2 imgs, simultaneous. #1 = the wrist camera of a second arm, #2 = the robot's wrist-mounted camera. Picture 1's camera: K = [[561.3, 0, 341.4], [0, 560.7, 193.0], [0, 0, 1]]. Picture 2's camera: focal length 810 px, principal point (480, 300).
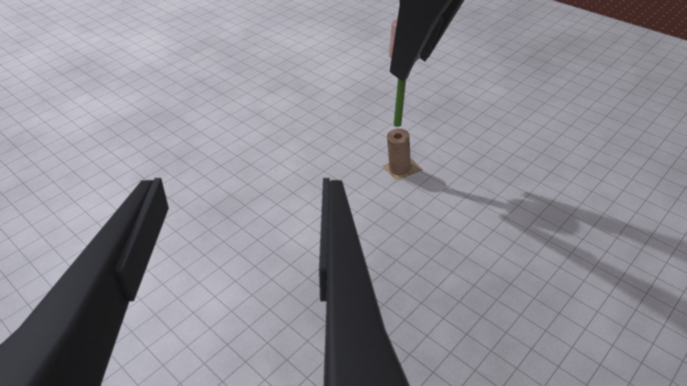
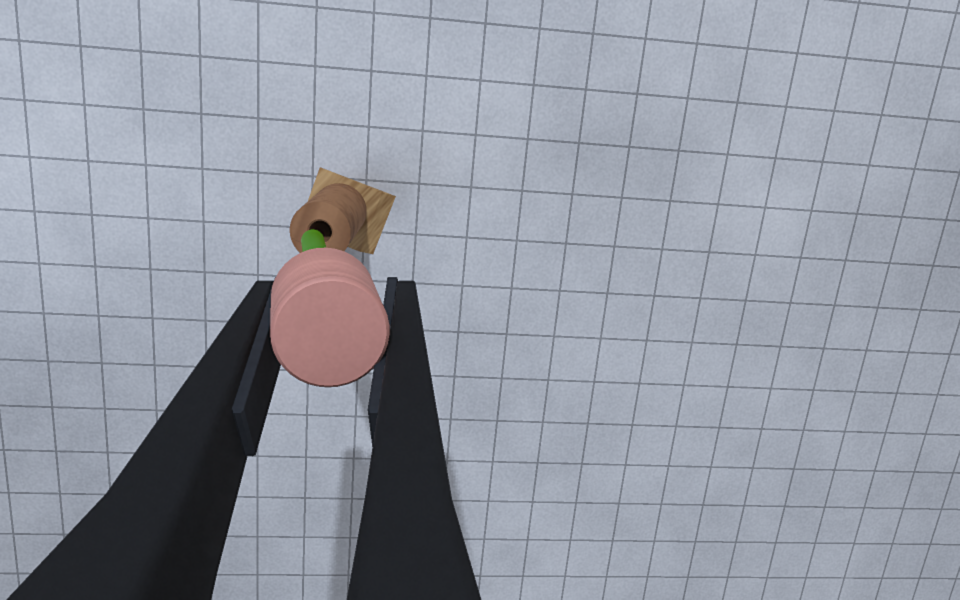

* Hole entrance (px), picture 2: (320, 232)
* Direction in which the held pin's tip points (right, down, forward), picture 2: [-0.24, -0.29, 0.93]
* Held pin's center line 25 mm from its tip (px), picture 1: (401, 84)
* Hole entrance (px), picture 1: (398, 135)
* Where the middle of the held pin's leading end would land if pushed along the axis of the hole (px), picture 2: (319, 232)
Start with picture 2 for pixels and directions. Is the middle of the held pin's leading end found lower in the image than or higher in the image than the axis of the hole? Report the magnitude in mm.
0.0 mm
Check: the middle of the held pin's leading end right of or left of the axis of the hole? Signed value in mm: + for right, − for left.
0.0
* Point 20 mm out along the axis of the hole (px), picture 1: (396, 108)
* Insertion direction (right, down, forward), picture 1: [0.12, 0.69, 0.72]
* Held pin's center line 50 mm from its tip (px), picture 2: (327, 314)
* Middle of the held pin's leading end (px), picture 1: (397, 125)
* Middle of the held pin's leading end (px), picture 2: (312, 240)
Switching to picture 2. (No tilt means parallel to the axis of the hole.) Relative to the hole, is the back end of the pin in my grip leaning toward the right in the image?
Yes
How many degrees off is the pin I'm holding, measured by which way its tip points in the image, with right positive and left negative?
-14°
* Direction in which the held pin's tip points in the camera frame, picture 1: [-0.03, 0.81, 0.58]
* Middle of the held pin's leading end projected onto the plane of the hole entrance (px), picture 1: (398, 135)
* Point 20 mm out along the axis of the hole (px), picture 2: (300, 254)
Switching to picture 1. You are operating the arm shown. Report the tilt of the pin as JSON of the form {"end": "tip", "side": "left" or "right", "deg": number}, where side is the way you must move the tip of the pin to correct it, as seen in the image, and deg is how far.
{"end": "tip", "side": "right", "deg": 8}
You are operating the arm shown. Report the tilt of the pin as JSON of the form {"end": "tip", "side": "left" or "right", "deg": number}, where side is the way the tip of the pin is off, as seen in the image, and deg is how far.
{"end": "tip", "side": "left", "deg": 8}
